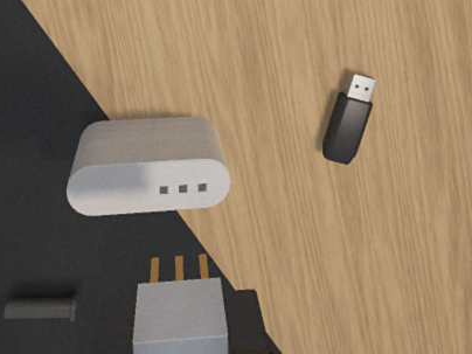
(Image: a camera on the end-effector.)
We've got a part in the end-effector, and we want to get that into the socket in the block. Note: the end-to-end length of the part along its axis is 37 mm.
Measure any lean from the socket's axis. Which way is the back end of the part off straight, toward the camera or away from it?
Toward the camera, by 4°.
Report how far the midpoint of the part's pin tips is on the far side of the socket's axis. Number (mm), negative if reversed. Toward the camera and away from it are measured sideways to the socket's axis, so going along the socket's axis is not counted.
+0.5
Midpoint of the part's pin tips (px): (179, 259)
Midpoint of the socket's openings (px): (183, 189)
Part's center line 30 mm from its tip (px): (180, 333)
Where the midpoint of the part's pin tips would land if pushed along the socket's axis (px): (173, 192)
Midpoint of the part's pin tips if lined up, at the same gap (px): (190, 256)
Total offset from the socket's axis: 4.1 mm
